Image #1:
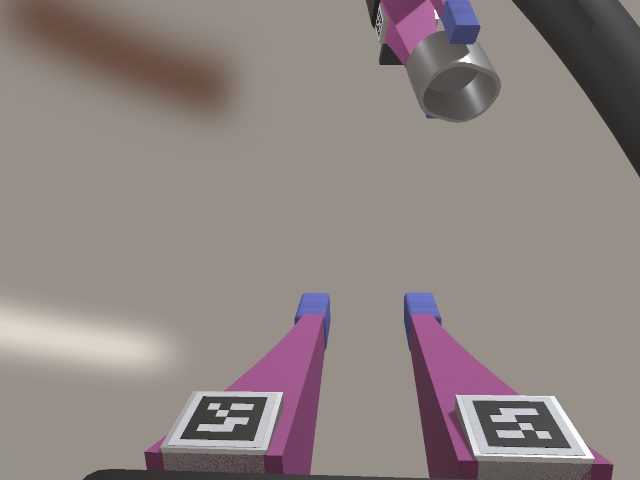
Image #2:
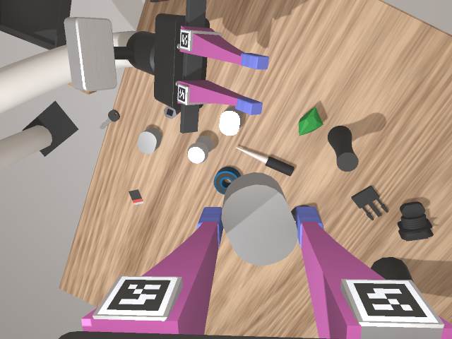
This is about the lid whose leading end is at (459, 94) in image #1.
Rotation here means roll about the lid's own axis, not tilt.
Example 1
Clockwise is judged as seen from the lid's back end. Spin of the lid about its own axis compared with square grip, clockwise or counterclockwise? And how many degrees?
counterclockwise, 21°

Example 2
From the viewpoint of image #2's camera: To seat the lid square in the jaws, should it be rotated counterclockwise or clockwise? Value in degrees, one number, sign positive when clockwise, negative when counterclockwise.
21

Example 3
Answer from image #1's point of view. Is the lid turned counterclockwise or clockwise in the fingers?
clockwise

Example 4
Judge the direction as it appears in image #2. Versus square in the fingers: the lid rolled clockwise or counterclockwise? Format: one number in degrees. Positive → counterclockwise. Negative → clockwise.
21
